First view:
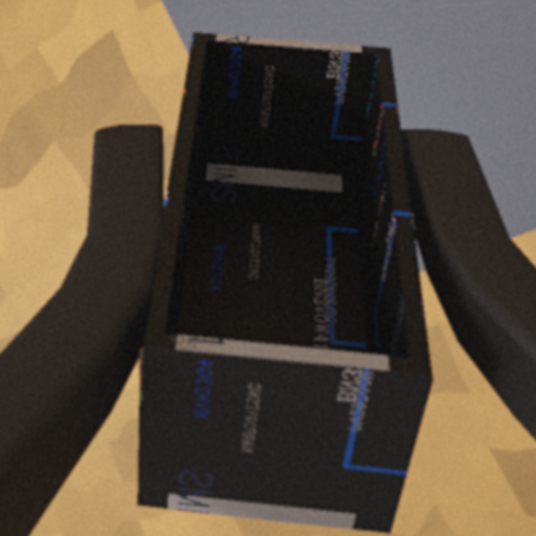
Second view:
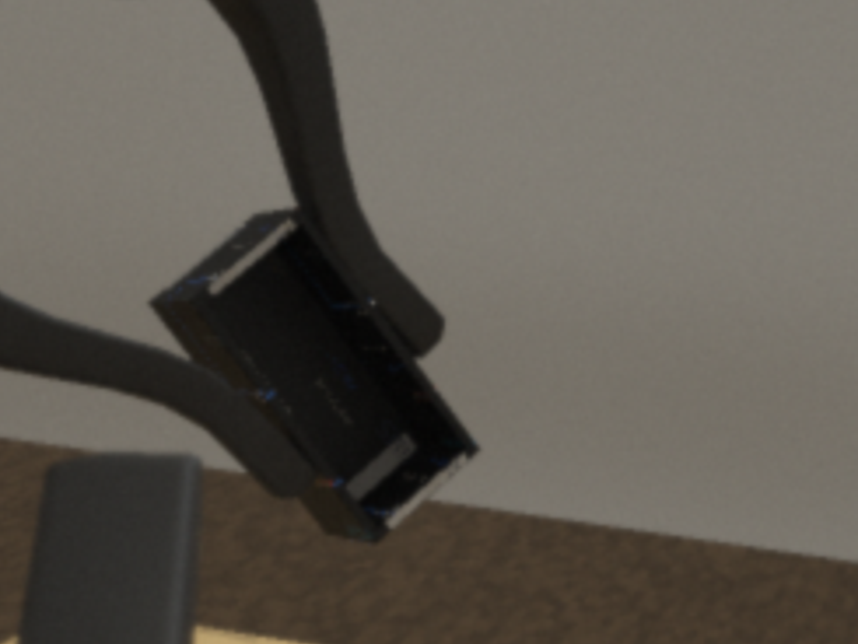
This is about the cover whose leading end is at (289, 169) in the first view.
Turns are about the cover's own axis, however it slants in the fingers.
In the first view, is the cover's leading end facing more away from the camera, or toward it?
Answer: toward

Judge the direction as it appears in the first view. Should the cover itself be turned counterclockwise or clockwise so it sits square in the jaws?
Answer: counterclockwise

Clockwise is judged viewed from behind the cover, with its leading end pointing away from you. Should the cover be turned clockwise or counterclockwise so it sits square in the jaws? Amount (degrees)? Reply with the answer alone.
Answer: clockwise, 7 deg

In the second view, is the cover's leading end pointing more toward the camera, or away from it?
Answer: toward
